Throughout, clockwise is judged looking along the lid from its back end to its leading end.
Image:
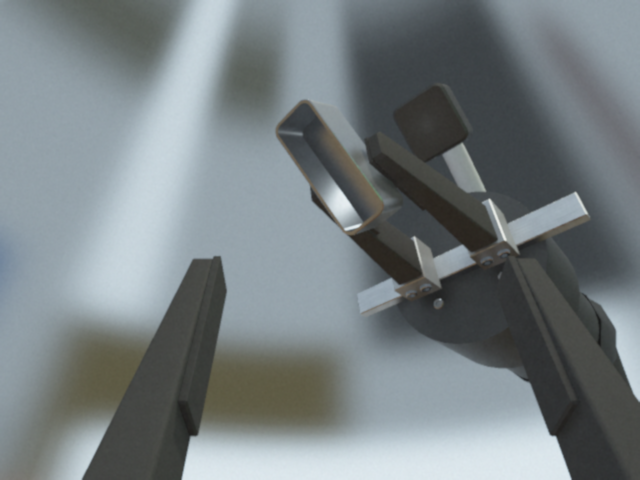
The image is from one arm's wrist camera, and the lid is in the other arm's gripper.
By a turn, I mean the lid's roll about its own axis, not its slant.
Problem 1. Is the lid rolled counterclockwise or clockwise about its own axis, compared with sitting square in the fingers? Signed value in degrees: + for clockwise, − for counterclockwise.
9

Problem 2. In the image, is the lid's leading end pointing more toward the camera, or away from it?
Toward

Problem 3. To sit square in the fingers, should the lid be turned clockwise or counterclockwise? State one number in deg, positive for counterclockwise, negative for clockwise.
9
